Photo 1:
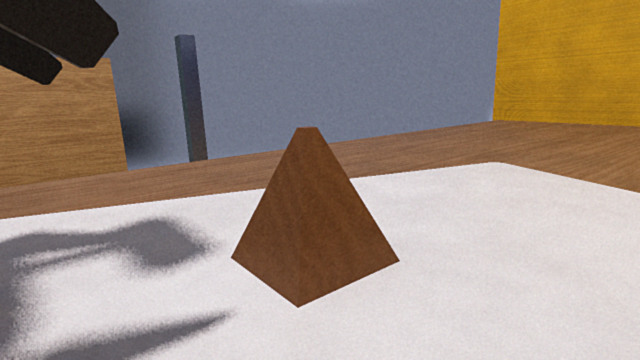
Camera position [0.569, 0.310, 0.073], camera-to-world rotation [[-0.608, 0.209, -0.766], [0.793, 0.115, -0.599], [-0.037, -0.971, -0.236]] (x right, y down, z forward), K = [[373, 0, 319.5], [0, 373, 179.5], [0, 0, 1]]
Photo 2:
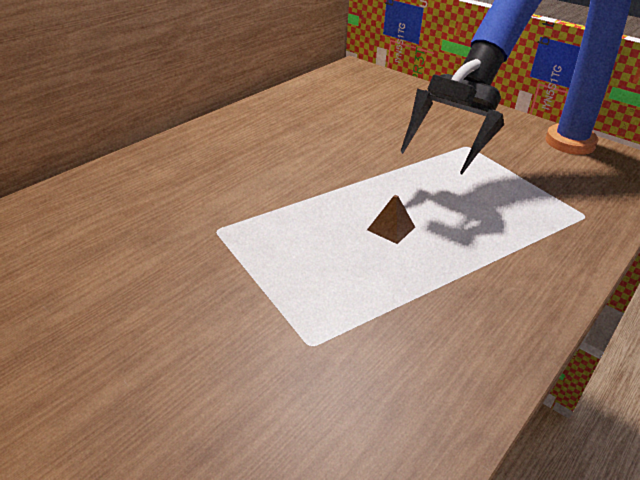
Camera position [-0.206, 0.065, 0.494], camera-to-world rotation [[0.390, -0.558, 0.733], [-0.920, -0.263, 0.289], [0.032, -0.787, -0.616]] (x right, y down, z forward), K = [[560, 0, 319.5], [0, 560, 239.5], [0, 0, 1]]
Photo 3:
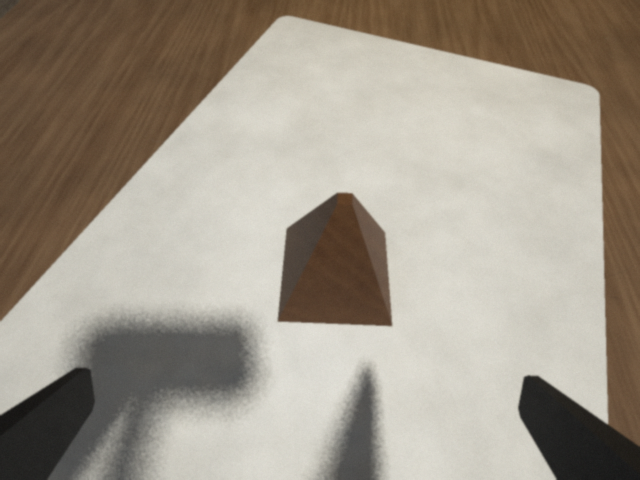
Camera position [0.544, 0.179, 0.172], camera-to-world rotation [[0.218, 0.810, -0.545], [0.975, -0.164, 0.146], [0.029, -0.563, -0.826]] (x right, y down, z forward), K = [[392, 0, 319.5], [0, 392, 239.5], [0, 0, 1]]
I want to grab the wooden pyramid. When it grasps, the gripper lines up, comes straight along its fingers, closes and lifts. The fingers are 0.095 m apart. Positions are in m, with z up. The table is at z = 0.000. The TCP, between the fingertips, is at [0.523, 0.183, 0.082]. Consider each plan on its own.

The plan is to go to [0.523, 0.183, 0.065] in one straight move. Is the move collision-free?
Yes.

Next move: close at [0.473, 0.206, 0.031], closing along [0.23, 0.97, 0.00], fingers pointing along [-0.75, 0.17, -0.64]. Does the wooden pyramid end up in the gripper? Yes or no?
No

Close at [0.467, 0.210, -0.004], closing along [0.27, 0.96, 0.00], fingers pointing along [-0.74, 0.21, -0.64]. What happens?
A finger hits the table on the way in.
